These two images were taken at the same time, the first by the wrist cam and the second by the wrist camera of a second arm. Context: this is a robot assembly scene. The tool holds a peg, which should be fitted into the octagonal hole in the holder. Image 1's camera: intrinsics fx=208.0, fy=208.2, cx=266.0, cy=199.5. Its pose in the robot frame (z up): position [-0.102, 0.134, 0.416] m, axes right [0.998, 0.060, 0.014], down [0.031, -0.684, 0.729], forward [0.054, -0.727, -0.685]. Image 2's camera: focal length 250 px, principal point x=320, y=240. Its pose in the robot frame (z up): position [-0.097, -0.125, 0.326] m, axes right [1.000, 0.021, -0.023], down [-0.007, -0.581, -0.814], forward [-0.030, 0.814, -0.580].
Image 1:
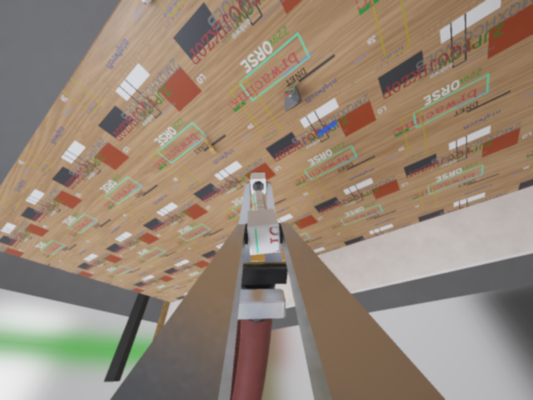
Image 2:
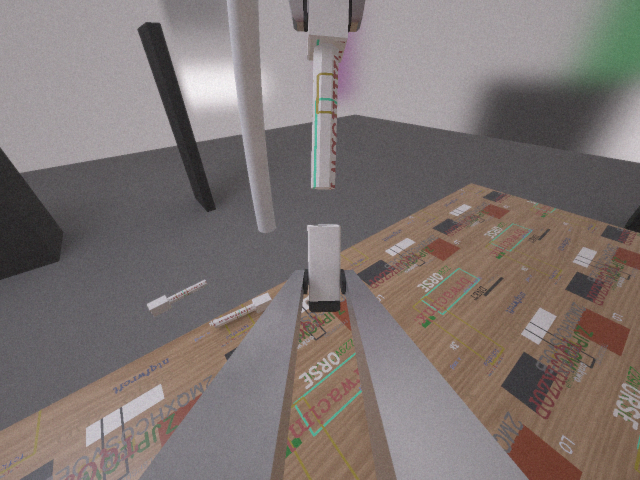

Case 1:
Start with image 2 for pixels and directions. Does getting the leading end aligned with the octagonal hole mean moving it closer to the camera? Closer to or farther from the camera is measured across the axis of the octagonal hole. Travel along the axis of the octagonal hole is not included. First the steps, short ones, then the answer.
Image 2: leading end at x=322, y=188, octagonal hole at x=323, y=225
Image 1: leading end at x=258, y=196, octagonal hole at x=258, y=186
Let g be the gap along the axis, d the offset away from image 2's camera, and s the offset to the right in image 2
s ≈ 0.0 mm
In image 2 it looks 18.3 mm out along the axis: 1.0 g + 0.06 d = 18.3
In image 1 it looks 9.2 mm out along the axis: 0.25 g - 0.97 d + 0.03 s = 9.2
Solving: g = 18.6 mm, d = -4.7 mm
Answer: no
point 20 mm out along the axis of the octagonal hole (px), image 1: x=258, y=191
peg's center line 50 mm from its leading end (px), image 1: x=260, y=214
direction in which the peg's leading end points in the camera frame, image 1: [-0.07, -0.29, 0.96]
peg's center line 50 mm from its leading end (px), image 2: x=325, y=80
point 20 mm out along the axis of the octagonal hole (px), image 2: x=322, y=186
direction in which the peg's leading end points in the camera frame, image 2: [-0.02, 1.00, 0.09]
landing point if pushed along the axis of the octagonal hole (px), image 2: x=323, y=226
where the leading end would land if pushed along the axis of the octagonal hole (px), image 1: x=258, y=191
